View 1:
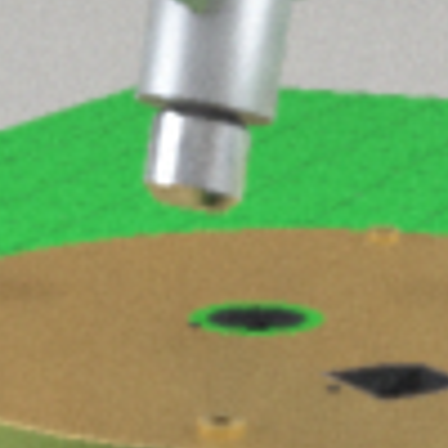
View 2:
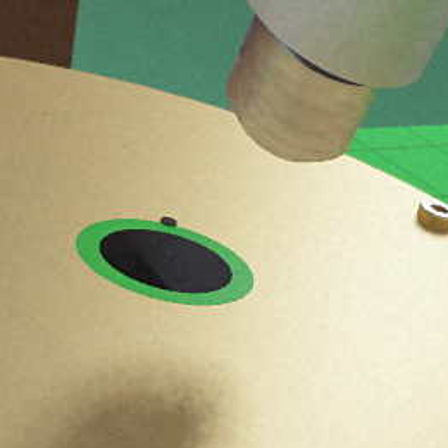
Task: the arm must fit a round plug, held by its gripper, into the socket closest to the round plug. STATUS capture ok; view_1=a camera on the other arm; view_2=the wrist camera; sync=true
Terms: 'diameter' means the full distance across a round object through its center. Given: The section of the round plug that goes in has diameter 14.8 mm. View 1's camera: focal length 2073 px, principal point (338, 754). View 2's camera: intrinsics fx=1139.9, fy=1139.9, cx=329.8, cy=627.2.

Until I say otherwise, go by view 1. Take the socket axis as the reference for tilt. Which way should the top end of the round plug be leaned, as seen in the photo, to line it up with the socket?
Left
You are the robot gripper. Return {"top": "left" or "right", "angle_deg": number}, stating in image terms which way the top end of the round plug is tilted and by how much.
{"top": "right", "angle_deg": 9}
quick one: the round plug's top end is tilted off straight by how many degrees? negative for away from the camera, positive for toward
-16°
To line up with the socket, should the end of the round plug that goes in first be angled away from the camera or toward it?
away
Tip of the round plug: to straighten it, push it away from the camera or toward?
Away
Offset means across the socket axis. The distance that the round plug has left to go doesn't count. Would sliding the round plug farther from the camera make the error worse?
Yes
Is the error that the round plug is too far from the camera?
Yes
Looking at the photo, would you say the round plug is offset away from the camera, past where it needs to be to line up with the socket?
Yes
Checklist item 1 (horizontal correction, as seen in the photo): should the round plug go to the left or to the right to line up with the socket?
Right
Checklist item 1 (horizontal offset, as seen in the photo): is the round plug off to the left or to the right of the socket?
Left
